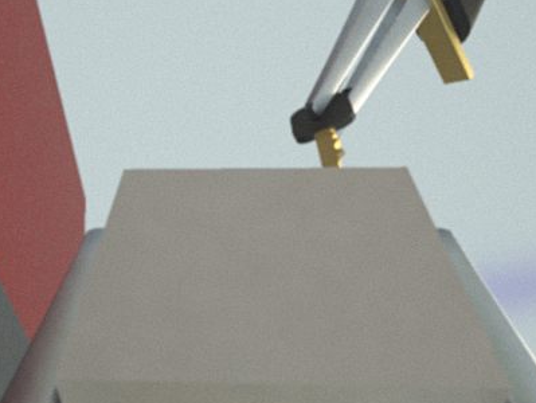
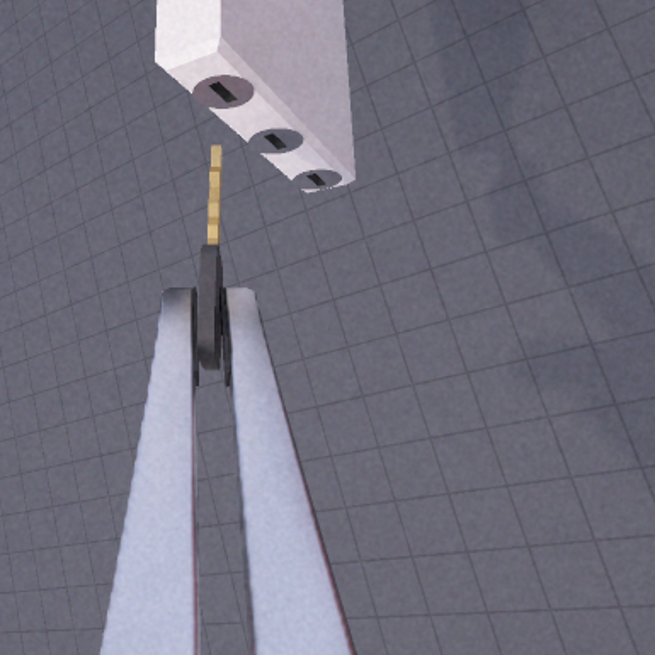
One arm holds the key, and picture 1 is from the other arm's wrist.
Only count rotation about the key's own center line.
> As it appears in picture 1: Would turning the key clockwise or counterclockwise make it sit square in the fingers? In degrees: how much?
6.5° counterclockwise

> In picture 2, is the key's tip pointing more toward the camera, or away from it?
away
